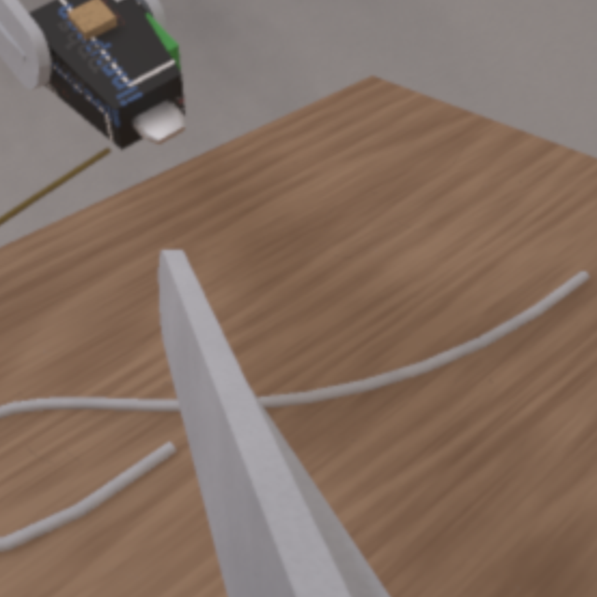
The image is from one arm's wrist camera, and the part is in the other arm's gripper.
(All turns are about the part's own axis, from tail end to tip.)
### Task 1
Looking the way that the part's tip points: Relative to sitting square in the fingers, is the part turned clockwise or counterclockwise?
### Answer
Clockwise
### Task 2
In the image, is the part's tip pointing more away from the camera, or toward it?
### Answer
Toward
